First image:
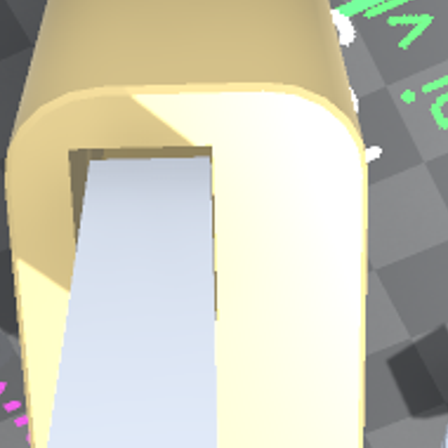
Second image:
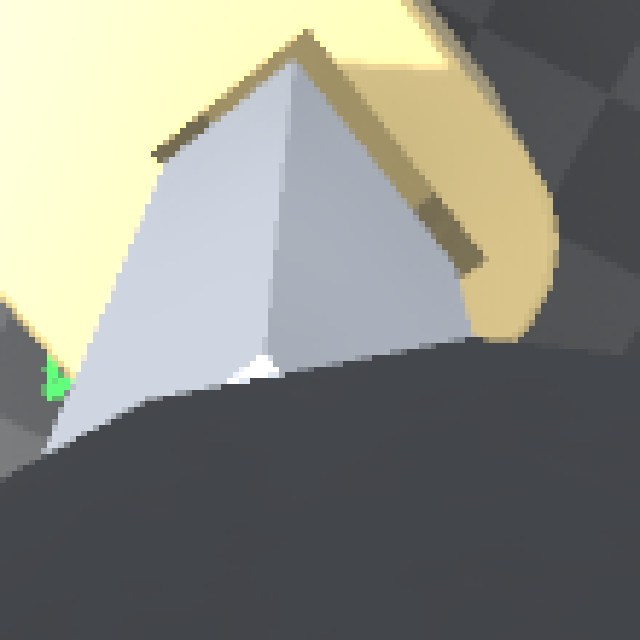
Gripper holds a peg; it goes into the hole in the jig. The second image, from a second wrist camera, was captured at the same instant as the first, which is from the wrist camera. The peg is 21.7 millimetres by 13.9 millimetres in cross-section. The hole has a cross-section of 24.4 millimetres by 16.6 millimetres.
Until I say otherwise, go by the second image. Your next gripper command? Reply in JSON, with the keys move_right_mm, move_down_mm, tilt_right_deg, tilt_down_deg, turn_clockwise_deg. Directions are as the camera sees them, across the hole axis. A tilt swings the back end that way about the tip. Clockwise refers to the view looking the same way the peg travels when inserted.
{"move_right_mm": 0.9, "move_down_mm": -0.6, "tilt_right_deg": 0, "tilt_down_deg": 0, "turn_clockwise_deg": 0}
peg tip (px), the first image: [154, 238]
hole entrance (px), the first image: [145, 237]
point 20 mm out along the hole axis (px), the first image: [137, 354]
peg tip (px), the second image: [309, 214]
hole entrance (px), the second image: [320, 206]
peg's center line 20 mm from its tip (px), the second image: [308, 267]
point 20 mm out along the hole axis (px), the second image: [319, 259]
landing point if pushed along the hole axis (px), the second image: [309, 214]
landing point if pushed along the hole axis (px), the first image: [154, 237]
